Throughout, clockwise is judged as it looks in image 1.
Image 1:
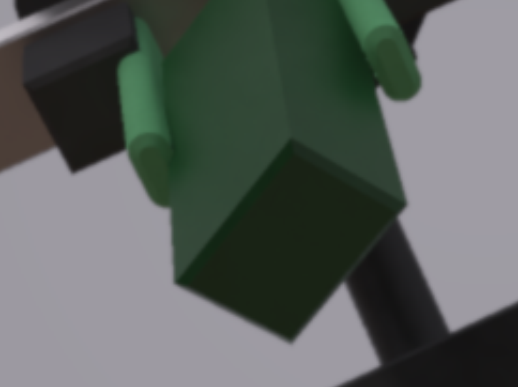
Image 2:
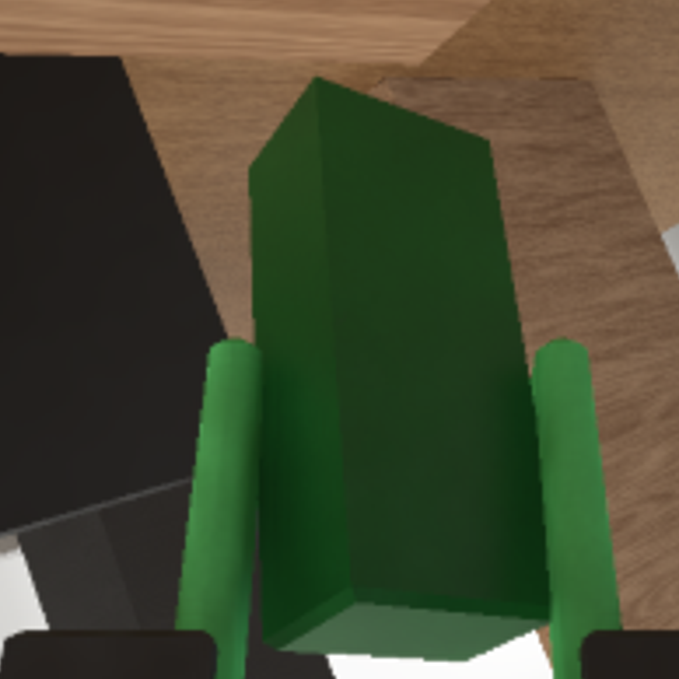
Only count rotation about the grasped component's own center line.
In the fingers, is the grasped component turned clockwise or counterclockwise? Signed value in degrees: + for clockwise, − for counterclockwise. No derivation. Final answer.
-32
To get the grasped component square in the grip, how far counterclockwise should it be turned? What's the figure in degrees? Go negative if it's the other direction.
-32
